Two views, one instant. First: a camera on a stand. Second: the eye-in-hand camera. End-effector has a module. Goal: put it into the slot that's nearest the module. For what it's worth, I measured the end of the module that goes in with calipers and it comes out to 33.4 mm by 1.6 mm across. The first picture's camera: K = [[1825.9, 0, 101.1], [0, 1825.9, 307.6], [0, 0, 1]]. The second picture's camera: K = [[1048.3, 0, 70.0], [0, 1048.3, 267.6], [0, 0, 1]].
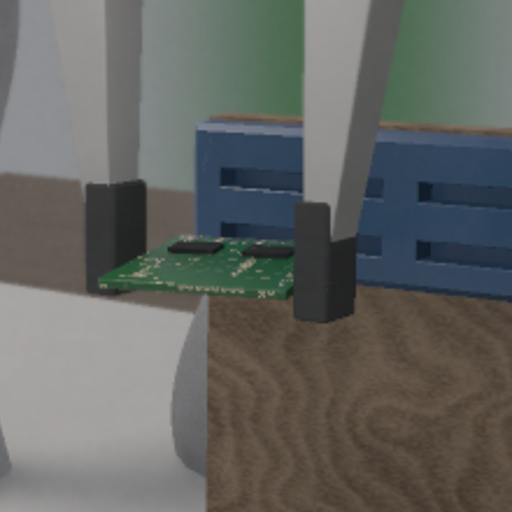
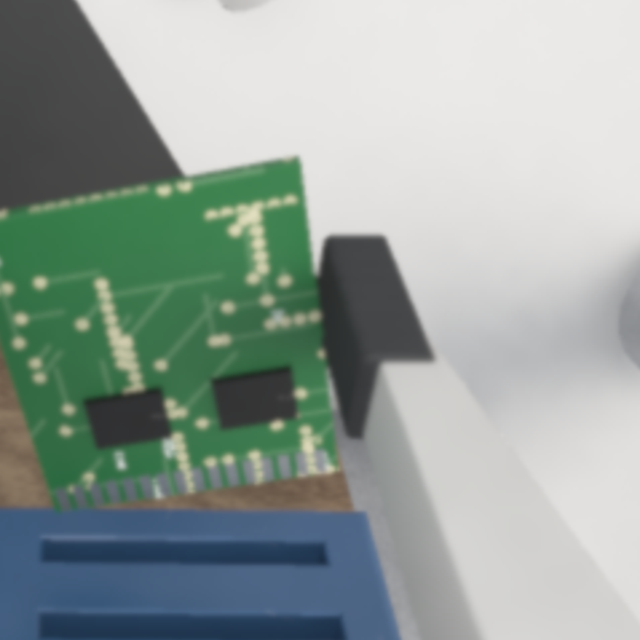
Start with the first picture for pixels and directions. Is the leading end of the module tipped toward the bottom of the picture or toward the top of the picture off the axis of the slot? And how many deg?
up, 6°

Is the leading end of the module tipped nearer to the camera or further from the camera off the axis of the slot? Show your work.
Leading end at [264, 243]
30 mm back along its center line: [211, 276]
If it were straight, that would be at [176, 264]
The difference has a component of 29.1 px nearer to the camera
At about 4.79 px/mm, that's 29.1 / 4.79 = 6.1 mm
Its rear end leans asin(6.1 / 30) = 12° that way, so its leading end points further from the camera
Answer: further

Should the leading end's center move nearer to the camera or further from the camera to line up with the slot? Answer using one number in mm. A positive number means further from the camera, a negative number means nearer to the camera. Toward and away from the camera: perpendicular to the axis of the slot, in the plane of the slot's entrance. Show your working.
The first picture: leading end at [264, 243], slot at [298, 239]
The second picture: leading end at [194, 488], slot at [183, 550]
Let g be the gap along the axis, d the offset away from the first picture's camera, and s the offset downward in the first picture
s ≈ -0.8 mm
In the first picture it looks 6.3 mm out along the axis: 0.51 g + 0.86 d = 6.3
In the second picture it looks 0.5 mm across the axis (right is positive): 0.9 d - 0.44 s = 0.5
Solving: g = 12.1 mm, d = 0.2 mm
Answer: -0.2
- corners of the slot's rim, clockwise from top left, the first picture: [220, 222], [381, 237], [380, 257], [219, 240]
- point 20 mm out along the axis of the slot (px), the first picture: [244, 252]
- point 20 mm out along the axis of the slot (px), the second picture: [195, 436]
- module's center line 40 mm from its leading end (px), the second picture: [128, 199]
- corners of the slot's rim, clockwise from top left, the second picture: [42, 537], [322, 540], [328, 564], [41, 560]
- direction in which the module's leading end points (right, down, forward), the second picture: [0.22, 0.81, 0.54]
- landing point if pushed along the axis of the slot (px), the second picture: [187, 554]
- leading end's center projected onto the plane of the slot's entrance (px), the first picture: [296, 235]
